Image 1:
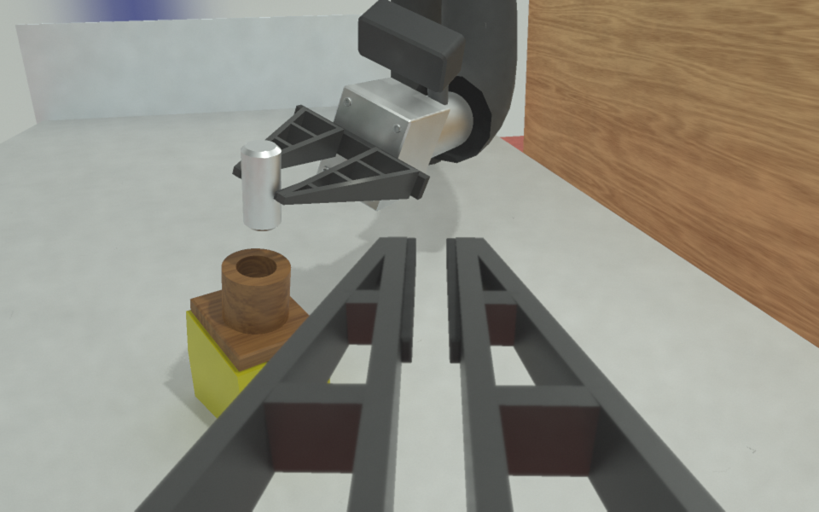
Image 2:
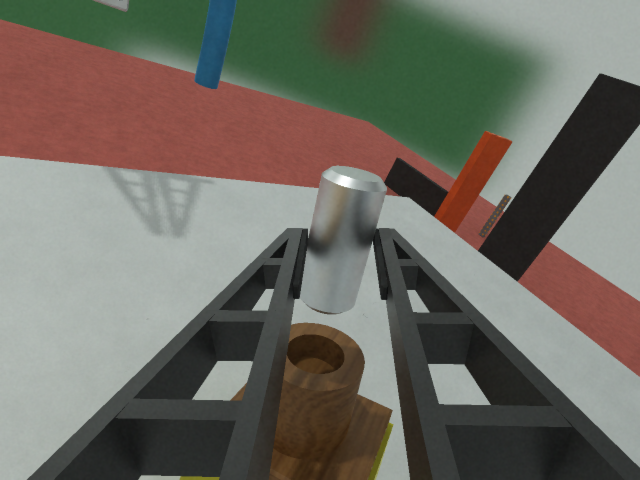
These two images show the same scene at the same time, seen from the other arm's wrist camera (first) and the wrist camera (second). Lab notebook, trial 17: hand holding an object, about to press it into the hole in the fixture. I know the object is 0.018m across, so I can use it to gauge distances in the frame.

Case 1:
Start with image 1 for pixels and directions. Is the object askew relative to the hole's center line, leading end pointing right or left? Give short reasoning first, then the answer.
Leading end at [262, 224]
30 mm back along its center line: [261, 166]
If it were straight, that would be at [263, 167]
The difference has a component of 2.3 px left
At about 2.24 px/mm, that's 2.3 / 2.24 = 1.0 mm
Its tail end leans asin(1.0 / 30) = 2° that way, so its leading end points right
Answer: Right
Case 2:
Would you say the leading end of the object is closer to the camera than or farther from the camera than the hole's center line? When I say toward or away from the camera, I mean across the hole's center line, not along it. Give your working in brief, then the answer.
Image 1: leading end at [262, 224], hole at [256, 266]
Image 2: leading end at [325, 301], hole at [315, 352]
Let g be the gap along the axis, d the offset away from image 1's camera, and s the offset to the right in image 1
s ≈ 2.6 mm
In image 1 it looks 20.2 mm out along the axis: 0.83 g + 0.55 d = 20.2
In image 2 it looks 15.4 mm out along the axis: 0.78 g - 0.46 d - 0.43 s = 15.4
Solving: g = 22.7 mm, d = 2.5 mm
Answer: Farther
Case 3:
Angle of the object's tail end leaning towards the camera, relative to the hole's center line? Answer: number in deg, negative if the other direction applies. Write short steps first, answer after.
If it were straight, the object would be seen about 60° from end-on
It's seen about 61° from end-on
Its tail end leans 61 - 60 = 1° farther from the camera, so its leading end points closer to the camera
Answer: -1
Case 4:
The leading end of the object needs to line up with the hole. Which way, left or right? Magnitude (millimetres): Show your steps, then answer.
Leading end at [262, 224], hole at [256, 266]
Gap along the axis ≈ 22.6 mm
Pushed straight in, it lands at [261, 263]
Its miss has a component of 5.3 px right
Scale that way ≈ 2.06 px/mm
Offset = 5.3 / 2.06 = 2.6 mm
Answer: Left, 2.6 mm
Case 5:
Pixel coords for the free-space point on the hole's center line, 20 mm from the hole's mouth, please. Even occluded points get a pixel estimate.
[257, 231]
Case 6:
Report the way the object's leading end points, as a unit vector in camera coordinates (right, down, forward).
[-0.09, 0.85, 0.51]
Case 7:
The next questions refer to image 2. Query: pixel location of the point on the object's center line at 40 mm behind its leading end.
[356, 174]
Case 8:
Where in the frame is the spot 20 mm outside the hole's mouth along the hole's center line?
[325, 302]
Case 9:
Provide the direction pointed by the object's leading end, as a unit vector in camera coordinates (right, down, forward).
[-0.21, 0.90, 0.38]
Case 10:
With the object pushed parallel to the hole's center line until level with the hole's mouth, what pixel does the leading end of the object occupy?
[313, 359]
